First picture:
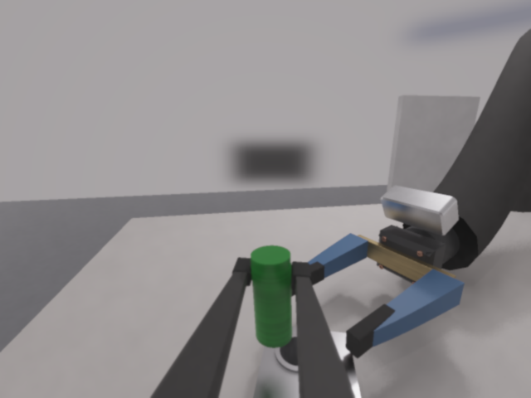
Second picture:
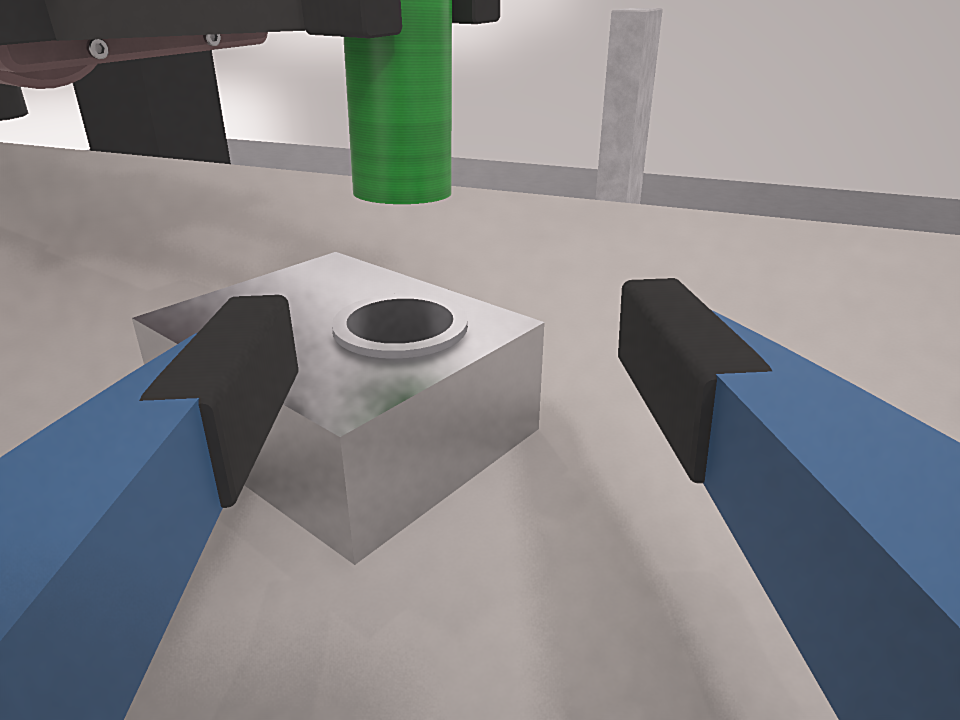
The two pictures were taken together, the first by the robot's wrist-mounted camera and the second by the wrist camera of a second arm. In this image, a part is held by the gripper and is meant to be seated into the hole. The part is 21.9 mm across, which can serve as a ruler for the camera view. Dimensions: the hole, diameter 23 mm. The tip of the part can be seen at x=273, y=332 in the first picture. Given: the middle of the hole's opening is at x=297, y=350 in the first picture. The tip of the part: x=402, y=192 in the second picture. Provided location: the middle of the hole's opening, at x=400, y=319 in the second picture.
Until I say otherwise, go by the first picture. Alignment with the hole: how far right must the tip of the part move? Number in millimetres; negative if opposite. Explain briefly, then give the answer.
Tip at x=273, y=332, hole at x=297, y=350
Gap along the axis ≈ 22.8 mm
Pushed straight in, it lands at x=273, y=363
Its miss has a component of 23.2 px left
Scale that way ≈ 1.58 px/mm
Offset = 23.2 / 1.58 = 14.7 mm
Final answer: 14.7

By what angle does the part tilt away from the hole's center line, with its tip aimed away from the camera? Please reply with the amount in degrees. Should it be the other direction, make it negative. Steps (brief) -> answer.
If it were straight, the part would be seen about 47° from end-on
It's seen about 47° from end-on
Its top leans 47 - 47 = 0°
Final answer: 0

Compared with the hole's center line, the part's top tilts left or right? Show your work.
Tip at x=273, y=332
50 mm back along its center line: x=270, y=257
If it were straight, that would be at x=274, y=256
The difference has a component of 3.7 px left
At about 1.84 px/mm, that's 3.7 / 1.84 = 2.0 mm
Its top leans asin(2.0 / 50) = 2° that way, so its tip points right
Final answer: Left

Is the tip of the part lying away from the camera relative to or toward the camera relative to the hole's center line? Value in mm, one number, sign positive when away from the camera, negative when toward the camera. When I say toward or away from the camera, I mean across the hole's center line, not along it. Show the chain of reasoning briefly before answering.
The first picture: tip at x=273, y=332, hole at x=297, y=350
The second picture: tip at x=402, y=192, hole at x=400, y=319
Let g be the gap along the axis, d the offset away from the first picture's camera, and s the offset to the right in the first picture
s ≈ -14.6 mm
In the first picture it looks 7.7 mm out along the axis: 0.7 g + 0.72 d + 0.04 s = 7.7
In the second picture it looks 28.2 mm out along the axis: 0.91 g - 0.29 d - 0.31 s = 28.2
Solving: g = 22.7 mm, d = -10.5 mm
Final answer: -10.5
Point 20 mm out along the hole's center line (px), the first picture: x=298, y=325
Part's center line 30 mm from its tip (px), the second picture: x=398, y=44
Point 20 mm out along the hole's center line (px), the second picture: x=395, y=229
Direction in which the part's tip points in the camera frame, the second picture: [-0.02, 0.90, 0.44]
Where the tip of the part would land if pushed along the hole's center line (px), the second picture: x=407, y=287
